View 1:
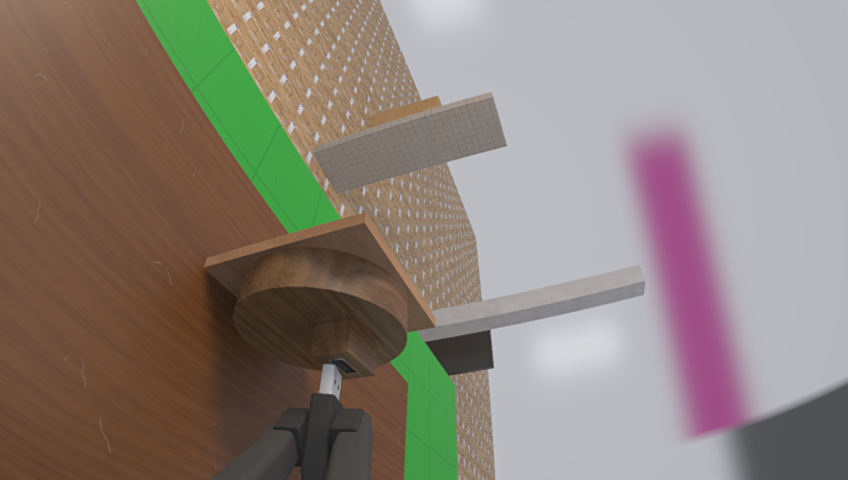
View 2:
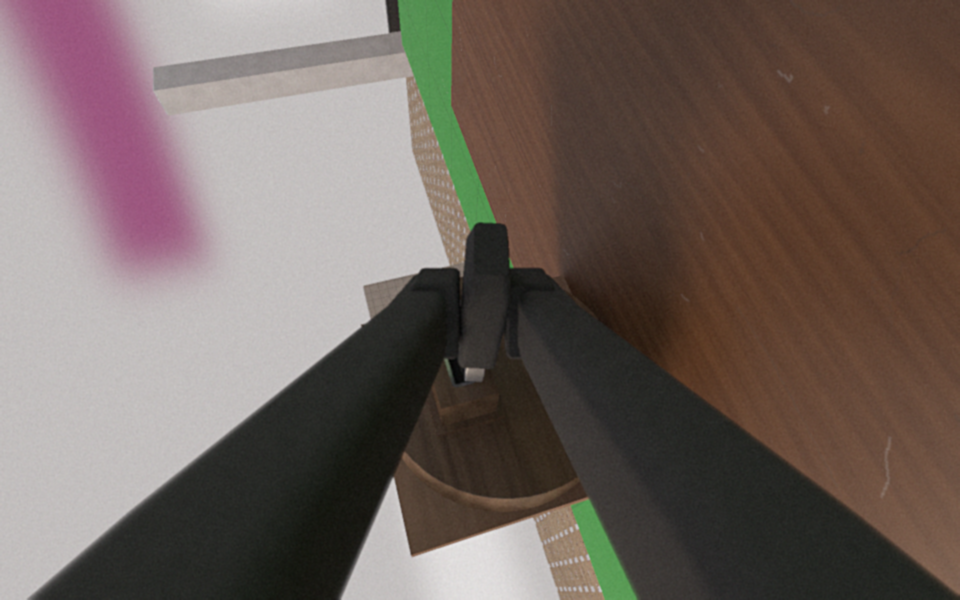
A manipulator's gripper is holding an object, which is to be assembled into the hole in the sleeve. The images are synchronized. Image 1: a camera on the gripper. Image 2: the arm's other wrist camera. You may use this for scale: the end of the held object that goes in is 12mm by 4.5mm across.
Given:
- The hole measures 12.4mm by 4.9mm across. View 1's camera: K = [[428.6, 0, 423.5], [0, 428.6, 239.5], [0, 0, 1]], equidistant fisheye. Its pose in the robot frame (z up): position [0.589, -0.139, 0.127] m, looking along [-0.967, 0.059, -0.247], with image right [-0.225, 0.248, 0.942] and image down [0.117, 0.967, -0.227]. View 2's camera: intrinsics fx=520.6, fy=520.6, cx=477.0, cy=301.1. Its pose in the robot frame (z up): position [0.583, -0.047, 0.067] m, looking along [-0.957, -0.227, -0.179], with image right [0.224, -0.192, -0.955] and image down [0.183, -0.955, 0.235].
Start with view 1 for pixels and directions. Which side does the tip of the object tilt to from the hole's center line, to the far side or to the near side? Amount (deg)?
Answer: Near side, 2°
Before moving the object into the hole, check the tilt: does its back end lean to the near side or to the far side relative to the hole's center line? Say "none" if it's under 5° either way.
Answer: none
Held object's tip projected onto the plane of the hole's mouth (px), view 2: (473, 363)
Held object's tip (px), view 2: (473, 360)
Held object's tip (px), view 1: (332, 370)
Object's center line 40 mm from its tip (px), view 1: (318, 476)
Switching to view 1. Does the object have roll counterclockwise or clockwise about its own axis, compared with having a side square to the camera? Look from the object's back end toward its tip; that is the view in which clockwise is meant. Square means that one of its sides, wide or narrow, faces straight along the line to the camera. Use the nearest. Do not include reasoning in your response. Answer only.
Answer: Counterclockwise
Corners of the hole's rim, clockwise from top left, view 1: (330, 360), (341, 359), (357, 372), (346, 373)
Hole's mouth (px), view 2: (457, 361)
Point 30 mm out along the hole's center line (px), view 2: (457, 300)
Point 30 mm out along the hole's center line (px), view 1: (338, 444)
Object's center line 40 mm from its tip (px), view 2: (487, 267)
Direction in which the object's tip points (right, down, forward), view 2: [-0.07, 0.55, 0.83]
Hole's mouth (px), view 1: (344, 366)
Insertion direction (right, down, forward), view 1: [-0.01, -0.76, 0.65]
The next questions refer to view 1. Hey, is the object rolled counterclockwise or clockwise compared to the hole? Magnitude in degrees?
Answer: Clockwise, 17°
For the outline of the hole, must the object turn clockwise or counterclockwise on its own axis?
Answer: Counterclockwise
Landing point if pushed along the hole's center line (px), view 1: (333, 366)
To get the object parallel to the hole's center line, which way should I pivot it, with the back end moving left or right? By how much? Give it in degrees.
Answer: Right, 2°
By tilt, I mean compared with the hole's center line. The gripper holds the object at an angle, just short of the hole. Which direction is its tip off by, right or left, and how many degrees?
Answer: Right, 2 degrees
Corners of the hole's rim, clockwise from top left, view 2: (442, 343), (460, 338), (473, 380), (455, 385)
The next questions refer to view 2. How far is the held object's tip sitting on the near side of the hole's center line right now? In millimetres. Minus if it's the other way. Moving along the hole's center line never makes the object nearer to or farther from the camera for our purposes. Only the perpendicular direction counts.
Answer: 0.4
